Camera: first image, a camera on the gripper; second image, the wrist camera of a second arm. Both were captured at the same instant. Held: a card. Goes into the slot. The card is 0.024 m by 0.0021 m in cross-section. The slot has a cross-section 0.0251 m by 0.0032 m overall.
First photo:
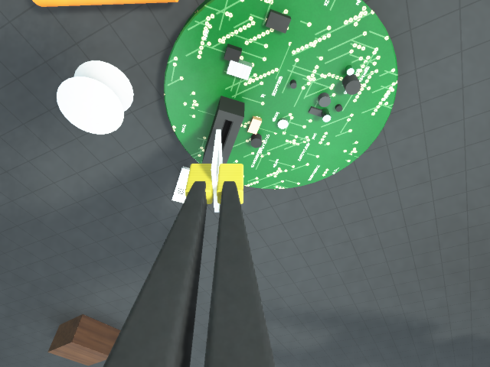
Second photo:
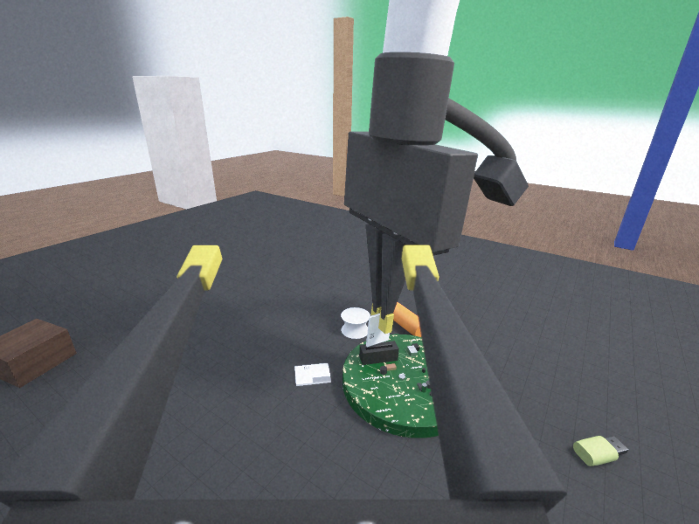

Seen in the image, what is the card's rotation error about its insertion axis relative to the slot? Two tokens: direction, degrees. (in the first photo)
anticlockwise 18
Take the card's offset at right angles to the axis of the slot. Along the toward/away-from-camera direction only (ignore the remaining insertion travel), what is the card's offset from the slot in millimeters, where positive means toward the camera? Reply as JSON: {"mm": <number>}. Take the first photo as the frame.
{"mm": -2.0}
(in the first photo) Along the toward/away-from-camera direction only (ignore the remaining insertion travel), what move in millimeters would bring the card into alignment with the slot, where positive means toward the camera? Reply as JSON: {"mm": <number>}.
{"mm": 2.0}
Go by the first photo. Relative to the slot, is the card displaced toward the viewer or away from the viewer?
Away from the viewer
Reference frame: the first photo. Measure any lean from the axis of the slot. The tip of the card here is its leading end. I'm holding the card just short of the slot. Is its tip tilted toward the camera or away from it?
Away from the camera.
